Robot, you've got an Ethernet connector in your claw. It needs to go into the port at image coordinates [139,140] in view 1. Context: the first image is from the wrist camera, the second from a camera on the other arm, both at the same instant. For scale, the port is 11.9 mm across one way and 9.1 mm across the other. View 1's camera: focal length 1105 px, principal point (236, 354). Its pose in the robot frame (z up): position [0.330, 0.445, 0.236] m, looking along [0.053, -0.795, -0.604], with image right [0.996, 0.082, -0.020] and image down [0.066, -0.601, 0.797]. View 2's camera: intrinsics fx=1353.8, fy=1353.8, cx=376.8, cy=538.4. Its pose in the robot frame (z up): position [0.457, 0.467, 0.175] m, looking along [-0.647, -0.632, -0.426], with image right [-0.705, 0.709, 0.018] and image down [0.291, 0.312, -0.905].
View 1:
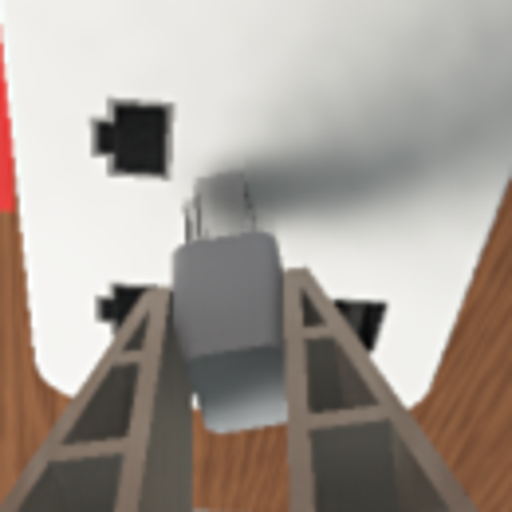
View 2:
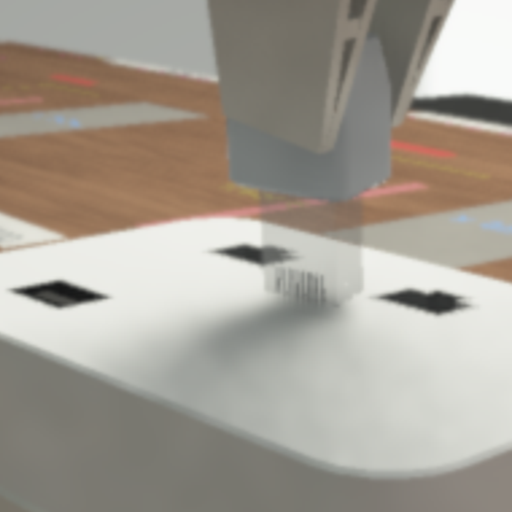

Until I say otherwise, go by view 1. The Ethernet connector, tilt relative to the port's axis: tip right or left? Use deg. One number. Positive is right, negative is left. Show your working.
Tip at (225, 204)
30 mm back along its center line: (241, 372)
If it were straight, that would be at (219, 380)
The difference has a component of 20.8 px right
At about 8.2 px/mm, that's 20.8 / 8.2 = 2.5 mm
Its rear end leans asin(2.5 / 30) = 5° that way, so its tip points left
Final answer: -5

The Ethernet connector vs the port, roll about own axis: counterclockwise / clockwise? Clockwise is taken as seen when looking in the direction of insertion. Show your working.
Across its tip, its midline runs from (194, 210) to (257, 198)
Matched to the port, that would run from (194, 204) to (257, 204)
So it's rolled about 15° counterclockwise
Final answer: Counterclockwise

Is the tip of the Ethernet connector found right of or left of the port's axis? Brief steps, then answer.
Tip at (225, 204), port at (139, 140)
Gap along the axis ≈ 1.7 mm
Pushed straight in, it lands at (226, 195)
Its miss has a component of 89.7 px right
Scale that way ≈ 7.37 px/mm
Offset = 89.7 / 7.37 = 12.2 mm
Final answer: Right

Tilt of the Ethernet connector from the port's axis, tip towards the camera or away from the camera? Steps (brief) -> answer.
Tip at (225, 204)
30 mm back along its center line: (241, 372)
If it were straight, that would be at (219, 380)
The difference has a component of 7.7 px towards the camera
At about 4.85 px/mm, that's 7.7 / 4.85 = 1.6 mm
Its rear end leans asin(1.6 / 30) = 3° that way, so its tip points away from the camera
Final answer: Away

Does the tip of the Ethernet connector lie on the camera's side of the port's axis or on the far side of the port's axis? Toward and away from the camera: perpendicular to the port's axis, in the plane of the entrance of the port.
Far side
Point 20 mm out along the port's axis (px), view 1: (128, 252)
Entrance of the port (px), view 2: (424, 301)
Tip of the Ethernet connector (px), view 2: (313, 292)
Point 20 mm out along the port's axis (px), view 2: (429, 151)
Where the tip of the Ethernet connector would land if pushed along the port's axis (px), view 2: (313, 304)

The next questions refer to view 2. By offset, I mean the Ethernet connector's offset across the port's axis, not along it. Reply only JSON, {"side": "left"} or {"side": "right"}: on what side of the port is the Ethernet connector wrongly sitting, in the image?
{"side": "left"}

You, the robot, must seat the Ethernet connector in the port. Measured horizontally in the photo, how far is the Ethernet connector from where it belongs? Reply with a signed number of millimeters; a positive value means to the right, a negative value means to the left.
-15.0 mm
